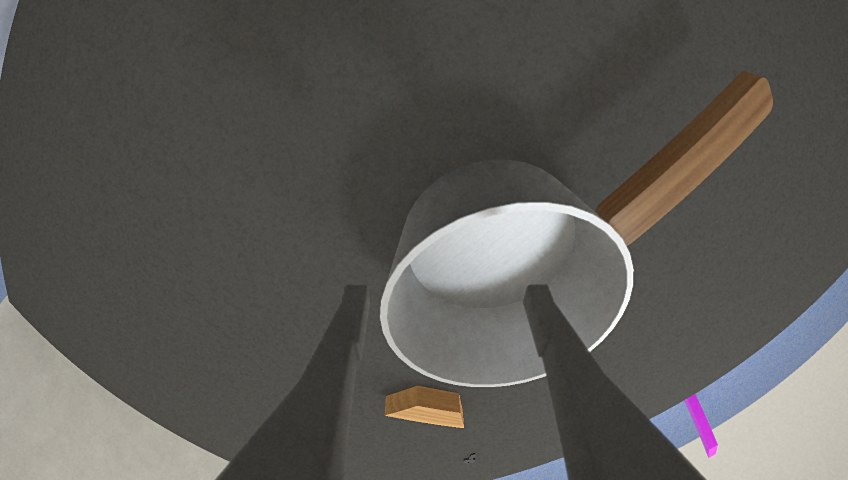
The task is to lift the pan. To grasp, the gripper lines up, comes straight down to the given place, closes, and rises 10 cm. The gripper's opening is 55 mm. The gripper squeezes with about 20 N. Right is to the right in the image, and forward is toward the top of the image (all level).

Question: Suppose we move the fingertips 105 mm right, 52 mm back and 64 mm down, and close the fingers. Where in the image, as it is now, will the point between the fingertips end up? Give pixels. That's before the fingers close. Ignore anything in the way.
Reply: (599, 278)

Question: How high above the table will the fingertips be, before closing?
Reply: 34 mm

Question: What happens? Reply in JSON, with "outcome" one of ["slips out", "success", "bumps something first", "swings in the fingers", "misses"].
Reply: {"outcome": "success"}

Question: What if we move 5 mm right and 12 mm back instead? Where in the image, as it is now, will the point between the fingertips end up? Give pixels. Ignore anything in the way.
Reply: (460, 318)

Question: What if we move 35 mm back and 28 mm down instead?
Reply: (441, 306)

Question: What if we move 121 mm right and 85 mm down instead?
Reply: (629, 191)

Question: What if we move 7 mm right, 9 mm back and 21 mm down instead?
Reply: (461, 275)
